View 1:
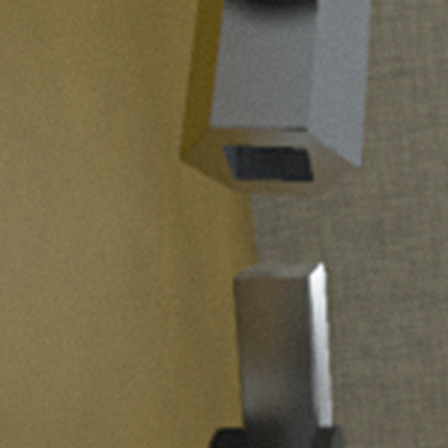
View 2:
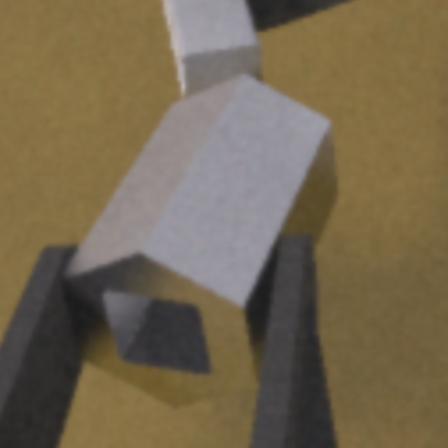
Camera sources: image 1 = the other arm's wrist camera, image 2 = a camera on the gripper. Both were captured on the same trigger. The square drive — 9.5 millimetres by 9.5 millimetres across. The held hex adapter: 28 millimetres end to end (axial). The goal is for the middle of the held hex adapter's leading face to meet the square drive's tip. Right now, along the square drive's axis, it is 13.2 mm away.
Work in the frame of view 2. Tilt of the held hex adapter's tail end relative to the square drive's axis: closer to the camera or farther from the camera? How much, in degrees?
closer, 7 deg
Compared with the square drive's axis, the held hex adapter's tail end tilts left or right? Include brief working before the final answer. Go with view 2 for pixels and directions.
Leading end at (257, 147)
20 mm back along its center line: (191, 271)
If it were straight, that would be at (292, 276)
The difference has a component of 96.6 px left
At about 10.0 px/mm, that's 96.6 / 10.0 = 9.7 mm
Its tail end leans asin(9.7 / 20) = 29° that way, so its leading end points right
So: left
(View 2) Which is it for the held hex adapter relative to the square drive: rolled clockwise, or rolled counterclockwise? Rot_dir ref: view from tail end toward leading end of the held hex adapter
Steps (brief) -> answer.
Across its leading end, its midline runs from (180, 139) to (335, 156)
Matched to the square drive, that would run from (179, 134) to (335, 162)
So it's rolled about 5° counterclockwise
So: counterclockwise
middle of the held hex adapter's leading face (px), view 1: (269, 164)
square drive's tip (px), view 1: (278, 270)
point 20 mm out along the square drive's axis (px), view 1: (268, 105)
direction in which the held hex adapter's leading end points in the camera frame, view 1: [-0.02, 0.93, -0.36]
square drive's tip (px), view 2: (223, 79)
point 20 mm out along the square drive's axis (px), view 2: (252, 191)
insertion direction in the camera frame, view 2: [-0.28, -0.56, 0.78]
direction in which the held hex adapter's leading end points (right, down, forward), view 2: [0.23, -0.53, 0.82]
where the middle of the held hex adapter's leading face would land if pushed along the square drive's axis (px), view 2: (237, 77)
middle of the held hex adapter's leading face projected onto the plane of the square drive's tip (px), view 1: (276, 273)
